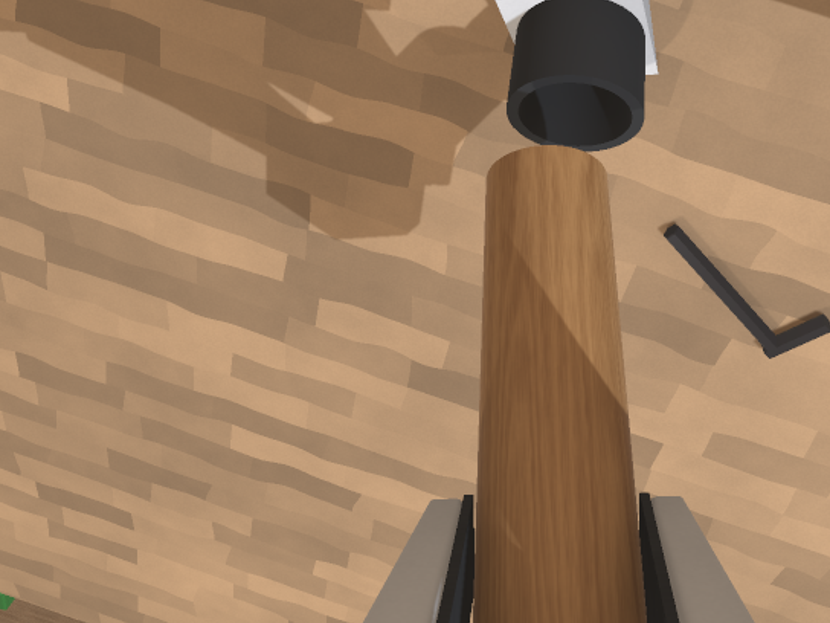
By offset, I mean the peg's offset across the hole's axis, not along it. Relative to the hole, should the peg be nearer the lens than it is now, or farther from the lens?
Farther
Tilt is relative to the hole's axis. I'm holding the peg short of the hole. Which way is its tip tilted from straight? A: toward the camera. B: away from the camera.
B
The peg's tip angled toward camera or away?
away
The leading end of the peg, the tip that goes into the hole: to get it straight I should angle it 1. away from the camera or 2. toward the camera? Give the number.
2
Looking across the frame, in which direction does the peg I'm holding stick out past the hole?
To the left.
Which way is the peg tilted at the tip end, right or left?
Left
